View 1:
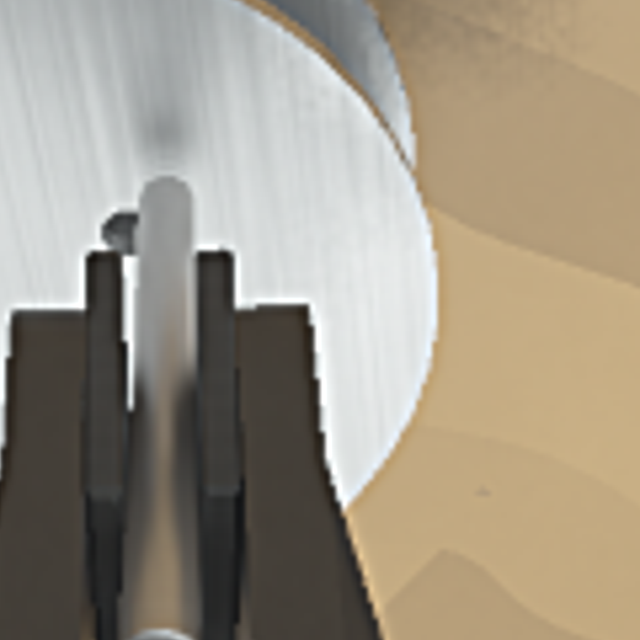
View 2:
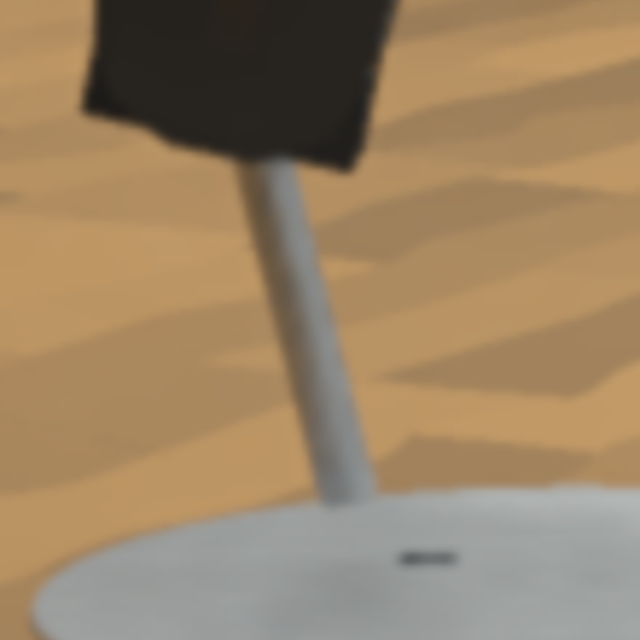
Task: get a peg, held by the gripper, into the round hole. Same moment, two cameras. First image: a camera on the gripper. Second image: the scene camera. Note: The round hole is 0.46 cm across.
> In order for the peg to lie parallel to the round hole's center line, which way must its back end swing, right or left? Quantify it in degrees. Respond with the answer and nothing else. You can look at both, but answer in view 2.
12 degrees right
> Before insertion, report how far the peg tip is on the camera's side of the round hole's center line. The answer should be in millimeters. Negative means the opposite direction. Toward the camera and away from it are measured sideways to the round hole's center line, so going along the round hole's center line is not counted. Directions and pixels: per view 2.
-3.4
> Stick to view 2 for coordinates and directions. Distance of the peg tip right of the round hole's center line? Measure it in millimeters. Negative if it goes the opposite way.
-5.5
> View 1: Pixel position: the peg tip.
(166, 200)
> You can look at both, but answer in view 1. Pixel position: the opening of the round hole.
(129, 232)
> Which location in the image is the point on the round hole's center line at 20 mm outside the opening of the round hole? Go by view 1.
(130, 396)
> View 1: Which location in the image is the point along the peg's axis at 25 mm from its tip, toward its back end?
(164, 353)
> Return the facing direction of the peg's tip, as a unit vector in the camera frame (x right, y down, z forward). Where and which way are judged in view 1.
[0.03, -0.52, 0.86]
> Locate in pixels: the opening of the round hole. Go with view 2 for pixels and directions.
(427, 558)
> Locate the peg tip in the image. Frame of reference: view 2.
(349, 500)
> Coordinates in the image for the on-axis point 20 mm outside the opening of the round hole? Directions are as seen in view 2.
(420, 293)
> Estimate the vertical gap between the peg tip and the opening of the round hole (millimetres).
3.8
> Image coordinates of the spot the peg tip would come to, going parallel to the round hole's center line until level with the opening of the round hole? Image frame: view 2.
(351, 549)
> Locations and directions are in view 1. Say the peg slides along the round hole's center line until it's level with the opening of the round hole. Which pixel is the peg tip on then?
(165, 171)
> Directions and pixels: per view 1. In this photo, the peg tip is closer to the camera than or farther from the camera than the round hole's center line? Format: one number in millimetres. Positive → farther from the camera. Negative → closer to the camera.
-5.8
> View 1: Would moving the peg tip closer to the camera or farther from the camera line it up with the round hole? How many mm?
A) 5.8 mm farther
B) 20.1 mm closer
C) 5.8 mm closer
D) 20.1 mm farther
A
